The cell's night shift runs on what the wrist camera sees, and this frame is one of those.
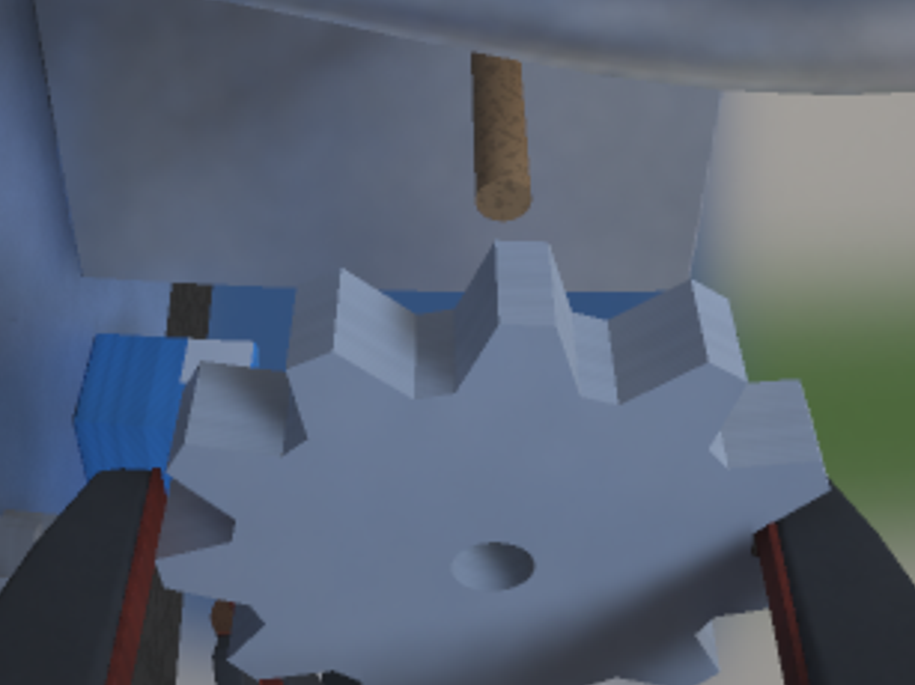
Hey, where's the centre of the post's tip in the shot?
[503, 200]
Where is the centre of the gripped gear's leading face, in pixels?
[490, 484]
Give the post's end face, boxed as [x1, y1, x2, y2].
[475, 180, 531, 221]
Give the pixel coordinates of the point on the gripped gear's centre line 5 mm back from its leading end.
[492, 529]
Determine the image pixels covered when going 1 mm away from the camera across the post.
6.5
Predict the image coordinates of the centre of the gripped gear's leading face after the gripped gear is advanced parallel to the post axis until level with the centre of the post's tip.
[480, 136]
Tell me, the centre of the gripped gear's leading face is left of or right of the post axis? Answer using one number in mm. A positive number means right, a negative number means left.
-2.2
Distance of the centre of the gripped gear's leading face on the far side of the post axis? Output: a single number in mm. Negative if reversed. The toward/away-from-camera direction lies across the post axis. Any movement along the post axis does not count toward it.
-9.6
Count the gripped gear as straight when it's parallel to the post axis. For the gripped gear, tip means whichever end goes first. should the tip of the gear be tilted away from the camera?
no
